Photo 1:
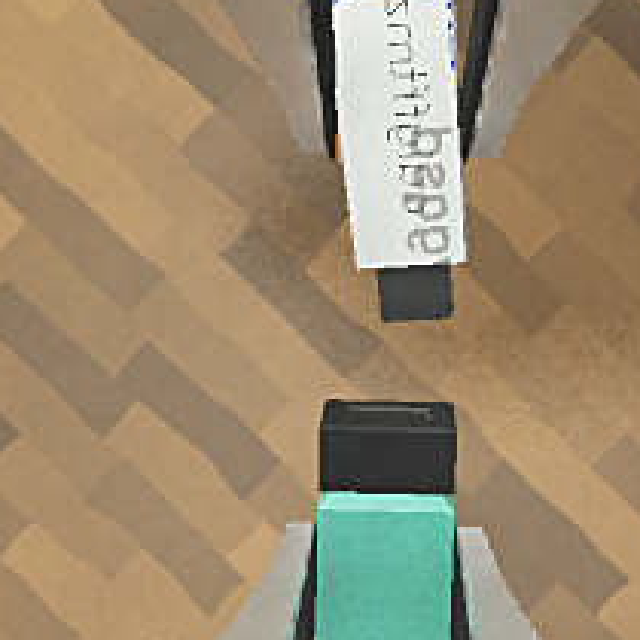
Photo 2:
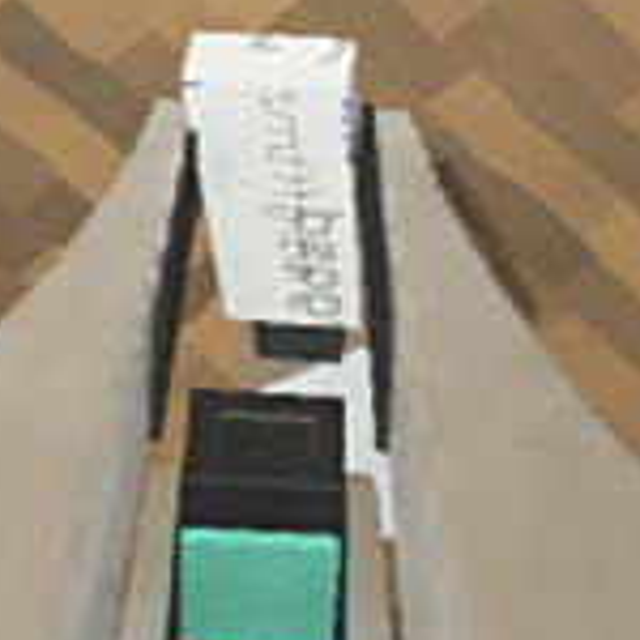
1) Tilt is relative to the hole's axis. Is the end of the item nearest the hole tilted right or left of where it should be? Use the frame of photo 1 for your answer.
right
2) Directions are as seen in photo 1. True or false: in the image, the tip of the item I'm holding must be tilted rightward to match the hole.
False
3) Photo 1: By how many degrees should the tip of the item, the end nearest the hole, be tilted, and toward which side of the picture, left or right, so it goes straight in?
6.5° to the left
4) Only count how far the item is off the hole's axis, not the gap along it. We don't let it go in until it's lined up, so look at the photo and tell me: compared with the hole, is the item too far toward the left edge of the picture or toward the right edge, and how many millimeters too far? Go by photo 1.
Toward the right edge, 2 mm
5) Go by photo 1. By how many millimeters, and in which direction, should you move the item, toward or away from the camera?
1 mm toward the camera
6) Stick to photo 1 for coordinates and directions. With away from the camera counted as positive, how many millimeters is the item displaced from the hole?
1 mm
